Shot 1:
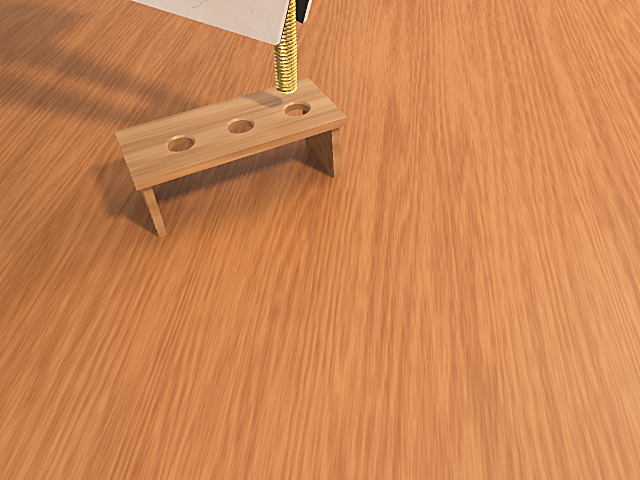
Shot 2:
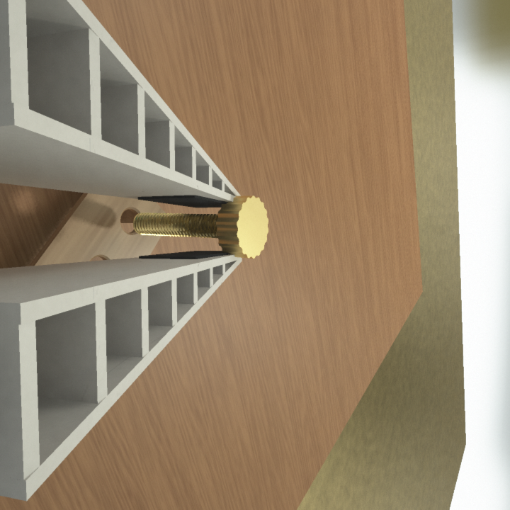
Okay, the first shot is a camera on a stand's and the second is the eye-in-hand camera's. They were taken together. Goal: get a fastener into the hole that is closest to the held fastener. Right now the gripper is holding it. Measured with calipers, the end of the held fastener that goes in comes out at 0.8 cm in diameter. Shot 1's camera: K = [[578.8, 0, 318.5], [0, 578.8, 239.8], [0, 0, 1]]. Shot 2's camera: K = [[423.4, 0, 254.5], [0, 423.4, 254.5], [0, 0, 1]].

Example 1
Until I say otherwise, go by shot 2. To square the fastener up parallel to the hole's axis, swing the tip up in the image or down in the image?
down
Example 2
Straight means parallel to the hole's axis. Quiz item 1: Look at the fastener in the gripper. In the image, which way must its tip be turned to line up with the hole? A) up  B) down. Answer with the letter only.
B
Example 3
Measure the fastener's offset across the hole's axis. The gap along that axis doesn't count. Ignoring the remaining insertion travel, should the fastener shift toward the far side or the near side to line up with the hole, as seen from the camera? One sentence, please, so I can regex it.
It should shift toward the far side.
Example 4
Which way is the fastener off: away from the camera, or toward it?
toward
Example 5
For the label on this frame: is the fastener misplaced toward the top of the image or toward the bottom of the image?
Bottom
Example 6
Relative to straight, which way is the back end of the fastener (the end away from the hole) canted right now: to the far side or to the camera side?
Far side
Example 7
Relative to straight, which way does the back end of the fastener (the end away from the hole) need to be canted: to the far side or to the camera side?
Camera side
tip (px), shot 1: (286, 88)
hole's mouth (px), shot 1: (296, 108)
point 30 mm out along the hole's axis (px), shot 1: (288, 29)
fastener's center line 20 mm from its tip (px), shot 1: (284, 36)
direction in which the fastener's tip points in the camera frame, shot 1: [-0.01, 0.68, 0.73]
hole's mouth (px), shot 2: (131, 221)
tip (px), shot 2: (140, 223)
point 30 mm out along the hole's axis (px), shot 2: (189, 220)
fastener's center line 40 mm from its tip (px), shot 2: (233, 226)
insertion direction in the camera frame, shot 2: [-0.81, -0.04, 0.58]
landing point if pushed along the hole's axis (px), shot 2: (125, 223)
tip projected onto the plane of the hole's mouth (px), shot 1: (288, 108)
